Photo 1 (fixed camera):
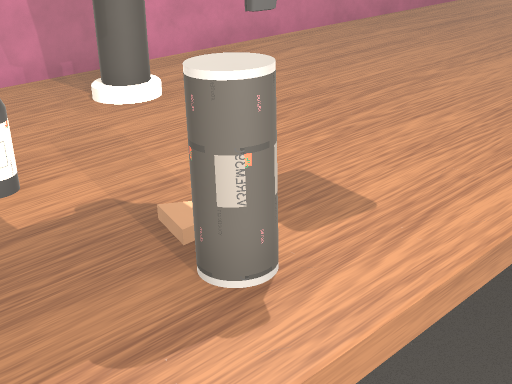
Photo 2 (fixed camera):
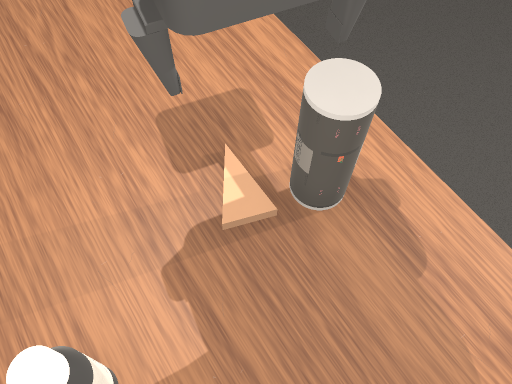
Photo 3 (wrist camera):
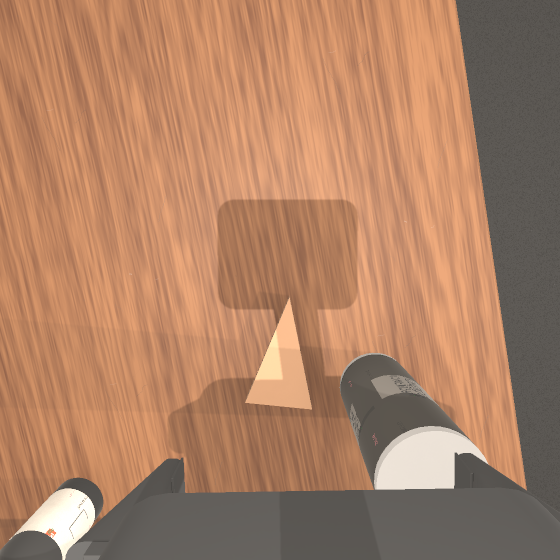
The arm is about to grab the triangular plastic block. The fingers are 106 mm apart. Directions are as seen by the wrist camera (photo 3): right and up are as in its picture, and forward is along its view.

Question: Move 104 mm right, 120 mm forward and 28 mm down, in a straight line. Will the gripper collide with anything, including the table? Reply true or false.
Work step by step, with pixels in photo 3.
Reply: Path of the gripper's tip: [318, 475] to [454, 434]
Height above the table: 160 mm to 42 mm
After 36 mm, a finger hits the can at [480, 477].
Answer: true

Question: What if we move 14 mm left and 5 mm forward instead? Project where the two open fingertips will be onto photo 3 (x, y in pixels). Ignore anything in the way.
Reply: [153, 471] and [414, 466]

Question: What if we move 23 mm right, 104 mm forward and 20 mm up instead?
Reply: [256, 370] and [421, 366]

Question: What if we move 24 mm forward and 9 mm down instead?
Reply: [196, 473] and [432, 469]

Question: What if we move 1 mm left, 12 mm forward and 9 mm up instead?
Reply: [188, 442] and [439, 437]
